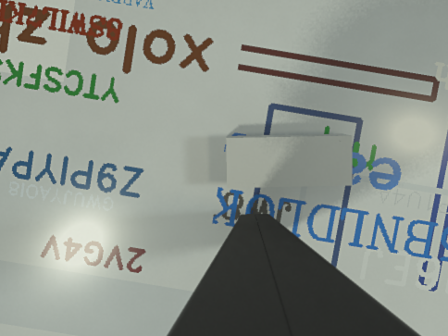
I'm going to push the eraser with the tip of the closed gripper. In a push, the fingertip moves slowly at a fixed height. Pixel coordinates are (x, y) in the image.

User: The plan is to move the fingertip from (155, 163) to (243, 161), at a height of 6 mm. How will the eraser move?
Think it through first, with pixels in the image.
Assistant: In the image, it goes mostly right.
The center of mass is at (287, 159).
The push's line passes through the center of mass.
Pushing right, through the center of mass, slides it with almost no turn.
Answer: It slides along with almost no turn.
